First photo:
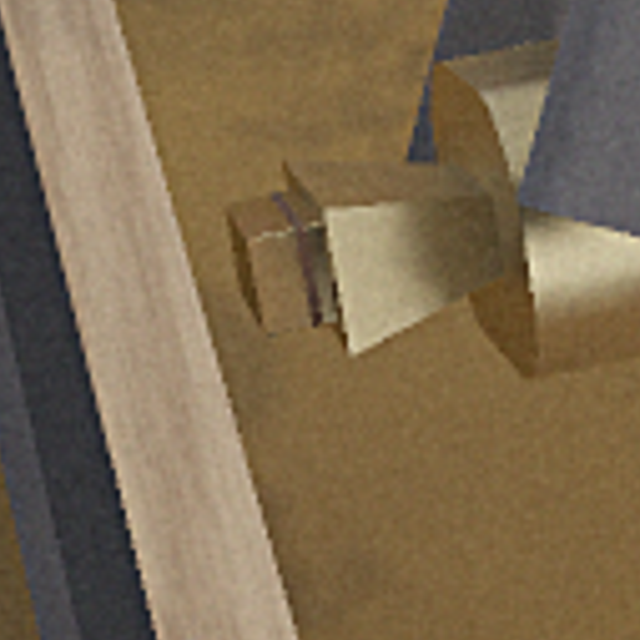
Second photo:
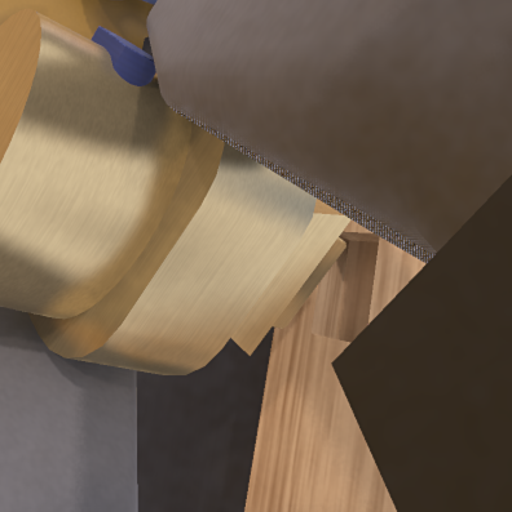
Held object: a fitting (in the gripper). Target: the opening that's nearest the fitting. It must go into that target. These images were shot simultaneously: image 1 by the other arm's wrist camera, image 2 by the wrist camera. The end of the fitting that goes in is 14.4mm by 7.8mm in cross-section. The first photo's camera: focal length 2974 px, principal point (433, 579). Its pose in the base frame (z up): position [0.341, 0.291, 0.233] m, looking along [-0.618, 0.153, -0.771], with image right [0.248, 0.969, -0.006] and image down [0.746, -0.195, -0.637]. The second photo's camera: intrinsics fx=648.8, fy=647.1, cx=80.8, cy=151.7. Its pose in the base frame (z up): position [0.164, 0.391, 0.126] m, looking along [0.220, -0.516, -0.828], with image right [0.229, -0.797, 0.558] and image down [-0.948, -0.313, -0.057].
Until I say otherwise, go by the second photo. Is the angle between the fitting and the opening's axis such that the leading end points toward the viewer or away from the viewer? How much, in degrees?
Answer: away, 2°
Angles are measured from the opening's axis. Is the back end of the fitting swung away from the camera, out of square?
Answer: No
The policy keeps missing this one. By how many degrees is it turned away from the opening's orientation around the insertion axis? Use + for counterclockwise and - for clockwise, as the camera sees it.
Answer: -32°
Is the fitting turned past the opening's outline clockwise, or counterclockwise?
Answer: clockwise
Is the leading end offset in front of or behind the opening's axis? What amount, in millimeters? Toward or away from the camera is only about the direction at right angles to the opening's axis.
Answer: behind, 2.9 mm
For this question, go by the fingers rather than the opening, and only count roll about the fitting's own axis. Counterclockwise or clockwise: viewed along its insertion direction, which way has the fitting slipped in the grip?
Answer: It has slipped counterclockwise in the grip.
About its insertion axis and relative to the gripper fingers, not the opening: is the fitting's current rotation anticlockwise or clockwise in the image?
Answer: anticlockwise
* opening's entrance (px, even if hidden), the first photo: (158, 254)
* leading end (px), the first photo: (243, 268)
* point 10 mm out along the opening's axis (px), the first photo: (284, 231)
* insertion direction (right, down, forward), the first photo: [-0.97, 0.19, -0.15]
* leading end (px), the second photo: (297, 270)
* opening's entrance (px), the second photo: (344, 284)
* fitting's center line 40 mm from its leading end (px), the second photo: (64, 187)
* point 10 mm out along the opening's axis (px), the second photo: (299, 268)
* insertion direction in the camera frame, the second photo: [0.80, 0.31, 0.52]
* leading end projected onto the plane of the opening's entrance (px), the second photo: (326, 280)
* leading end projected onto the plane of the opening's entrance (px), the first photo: (161, 283)
